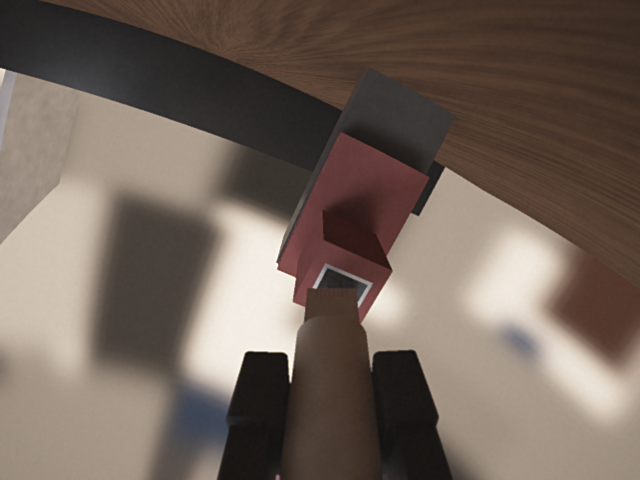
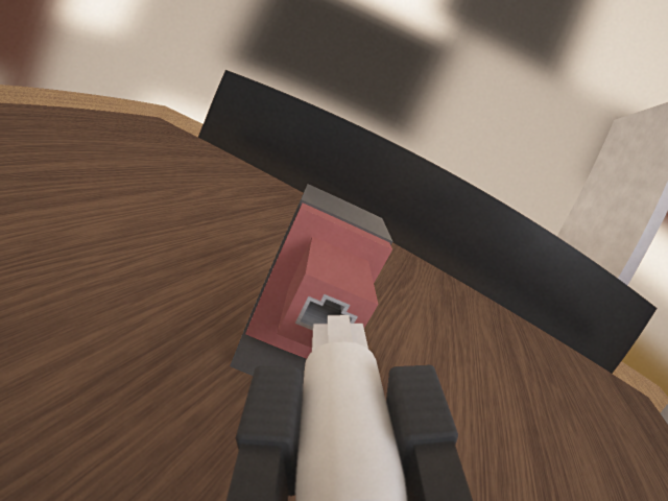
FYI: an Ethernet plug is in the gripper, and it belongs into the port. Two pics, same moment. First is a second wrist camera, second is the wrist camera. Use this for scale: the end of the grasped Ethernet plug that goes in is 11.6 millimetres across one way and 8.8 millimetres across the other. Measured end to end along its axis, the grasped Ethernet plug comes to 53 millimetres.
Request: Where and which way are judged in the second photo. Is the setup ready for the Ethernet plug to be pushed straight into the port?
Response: No. Tilt the Ethernet plug's tail end 5° further from the camera, pivoting on its tip. Twist it 25° clockwise, as seen from its tail end. Shift the Ethernet plug 3.0 mm to the left. Then guide it straight in.
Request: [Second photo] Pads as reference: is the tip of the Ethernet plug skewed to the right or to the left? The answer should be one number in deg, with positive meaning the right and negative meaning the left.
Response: -2
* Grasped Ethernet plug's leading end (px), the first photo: [331, 299]
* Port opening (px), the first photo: [342, 287]
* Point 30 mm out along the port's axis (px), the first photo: [351, 359]
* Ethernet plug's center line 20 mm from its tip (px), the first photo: [331, 356]
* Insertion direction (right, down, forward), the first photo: [0.00, -0.34, 0.94]
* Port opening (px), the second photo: [326, 320]
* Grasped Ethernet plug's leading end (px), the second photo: [338, 335]
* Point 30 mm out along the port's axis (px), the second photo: [323, 400]
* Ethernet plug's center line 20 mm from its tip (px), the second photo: [341, 383]
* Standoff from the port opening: 6.9 mm
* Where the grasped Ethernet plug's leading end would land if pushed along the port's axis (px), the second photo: [337, 320]
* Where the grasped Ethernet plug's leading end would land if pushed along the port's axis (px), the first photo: [330, 286]
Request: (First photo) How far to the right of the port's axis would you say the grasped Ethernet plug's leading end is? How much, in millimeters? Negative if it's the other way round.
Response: -2.9
